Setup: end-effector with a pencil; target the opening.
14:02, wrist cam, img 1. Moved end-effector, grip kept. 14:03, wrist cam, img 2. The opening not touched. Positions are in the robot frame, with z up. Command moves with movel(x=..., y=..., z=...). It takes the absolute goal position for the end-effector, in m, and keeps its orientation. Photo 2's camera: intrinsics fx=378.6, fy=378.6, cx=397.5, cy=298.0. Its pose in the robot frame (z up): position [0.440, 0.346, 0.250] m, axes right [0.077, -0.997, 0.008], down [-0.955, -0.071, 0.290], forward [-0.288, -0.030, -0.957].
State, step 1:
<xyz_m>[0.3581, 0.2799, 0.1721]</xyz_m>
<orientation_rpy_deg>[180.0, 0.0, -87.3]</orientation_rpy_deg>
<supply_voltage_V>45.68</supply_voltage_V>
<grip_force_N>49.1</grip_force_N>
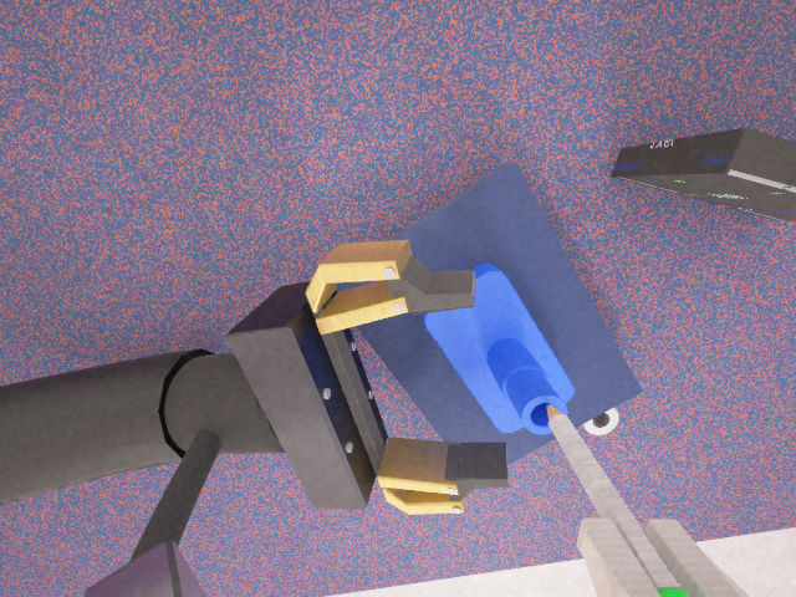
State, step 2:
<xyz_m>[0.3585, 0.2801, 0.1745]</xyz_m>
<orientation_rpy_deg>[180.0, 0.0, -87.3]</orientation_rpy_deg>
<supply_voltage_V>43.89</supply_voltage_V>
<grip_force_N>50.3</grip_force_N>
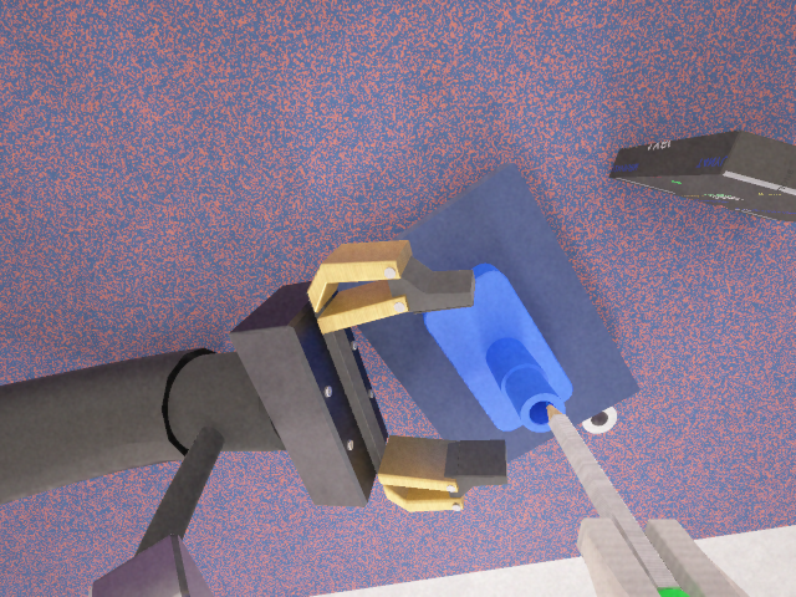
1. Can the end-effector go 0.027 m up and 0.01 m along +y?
movel(x=0.3585, y=0.2901, z=0.2015)
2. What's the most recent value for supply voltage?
43.89 V
